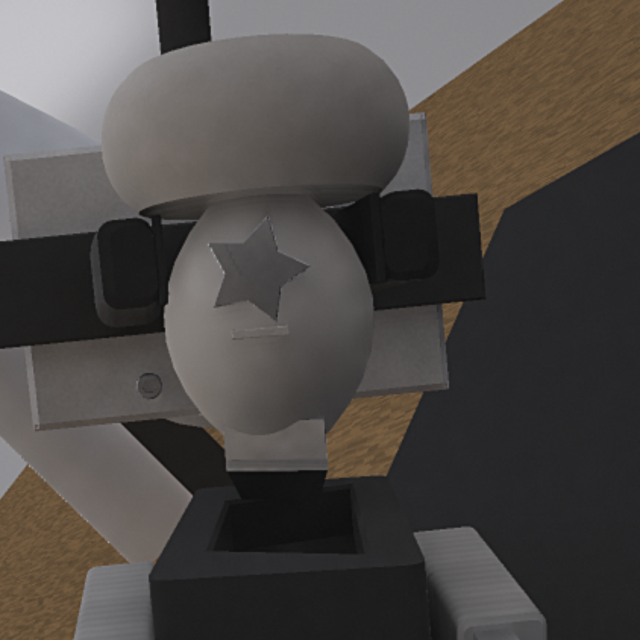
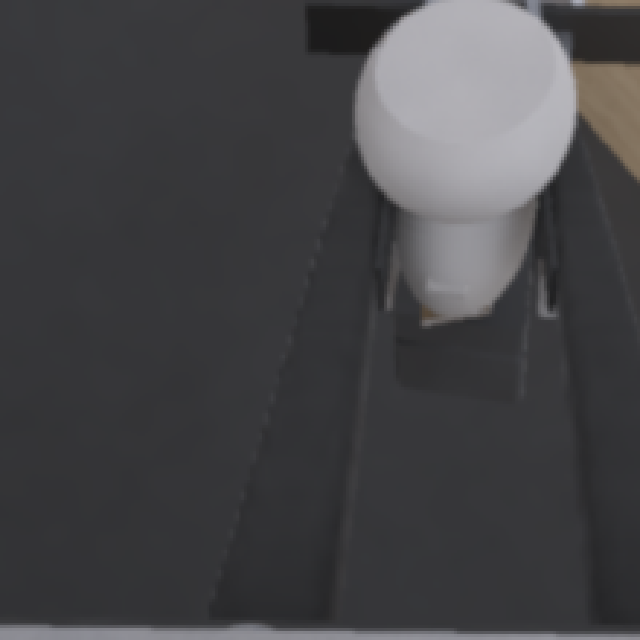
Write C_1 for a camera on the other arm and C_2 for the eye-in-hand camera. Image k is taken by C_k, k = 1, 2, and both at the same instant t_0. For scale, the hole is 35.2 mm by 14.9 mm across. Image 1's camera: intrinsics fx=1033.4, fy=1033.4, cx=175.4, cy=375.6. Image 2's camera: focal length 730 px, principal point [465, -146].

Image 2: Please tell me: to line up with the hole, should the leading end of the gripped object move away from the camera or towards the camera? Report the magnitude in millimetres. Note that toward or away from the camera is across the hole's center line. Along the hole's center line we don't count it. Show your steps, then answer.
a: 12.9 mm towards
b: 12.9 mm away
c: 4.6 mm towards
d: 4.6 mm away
Image 2: tip at [468, 265], hole at [473, 214]
Image 1: tip at [283, 483], hole at [287, 518]
Let g be the gap along the axis, d the offset away from image 2's camera, and s the offset to the right in image 2
s ≈ -1.1 mm
In image 2 it looks -8.9 mm out along the axis: 0.64 g + 0.77 d = -8.9
In image 1 it looks 4.3 mm out along the axis: 0.98 g - 0.21 d - 0.02 s = 4.3
Solving: g = 1.6 mm, d = -12.9 mm
Answer: b
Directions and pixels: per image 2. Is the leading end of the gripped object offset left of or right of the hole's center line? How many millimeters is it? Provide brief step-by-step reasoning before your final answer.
Tip at [468, 265], hole at [473, 214]
Gap along the axis ≈ 1.6 mm
Pushed straight in, it lands at [468, 271]
Its miss has a component of 5.3 px left
Scale that way ≈ 4.98 px/mm
Offset = 5.3 / 4.98 = 1.1 mm
Answer: left, 1.1 mm
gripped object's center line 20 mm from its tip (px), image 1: [269, 321]
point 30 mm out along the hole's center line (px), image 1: [263, 246]
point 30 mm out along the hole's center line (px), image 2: [473, 103]
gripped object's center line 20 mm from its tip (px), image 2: [467, 190]
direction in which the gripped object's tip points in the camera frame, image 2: [0.01, 0.91, 0.41]
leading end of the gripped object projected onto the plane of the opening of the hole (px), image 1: [284, 496]
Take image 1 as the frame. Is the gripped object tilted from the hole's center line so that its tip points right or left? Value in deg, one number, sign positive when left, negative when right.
0
